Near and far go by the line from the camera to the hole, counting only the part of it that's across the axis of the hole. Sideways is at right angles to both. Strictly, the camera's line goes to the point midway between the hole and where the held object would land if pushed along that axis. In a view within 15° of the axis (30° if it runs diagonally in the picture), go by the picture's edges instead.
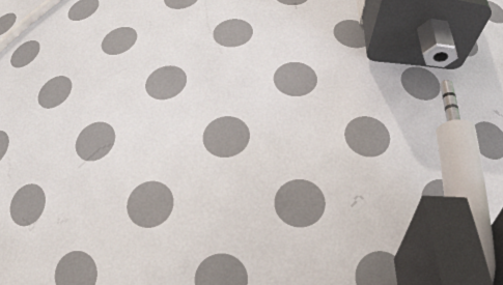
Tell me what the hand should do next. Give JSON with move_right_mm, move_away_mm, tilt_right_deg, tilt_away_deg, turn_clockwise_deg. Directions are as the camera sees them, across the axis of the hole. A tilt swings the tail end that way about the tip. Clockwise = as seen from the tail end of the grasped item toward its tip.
{"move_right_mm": 0.1, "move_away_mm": -0.2, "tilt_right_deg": 0, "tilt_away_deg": 0, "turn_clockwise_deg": 0}

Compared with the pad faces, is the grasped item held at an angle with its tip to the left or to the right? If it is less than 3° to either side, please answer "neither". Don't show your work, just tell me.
neither

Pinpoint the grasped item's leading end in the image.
(446, 82)

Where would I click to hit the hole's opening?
(440, 56)

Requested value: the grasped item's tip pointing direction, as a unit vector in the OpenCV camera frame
[0.03, -0.94, 0.35]

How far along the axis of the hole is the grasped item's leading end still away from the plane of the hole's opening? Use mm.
8.4 mm

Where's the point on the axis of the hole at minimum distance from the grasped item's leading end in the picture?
(446, 82)

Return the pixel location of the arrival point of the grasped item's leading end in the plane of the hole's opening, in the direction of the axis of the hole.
(440, 57)
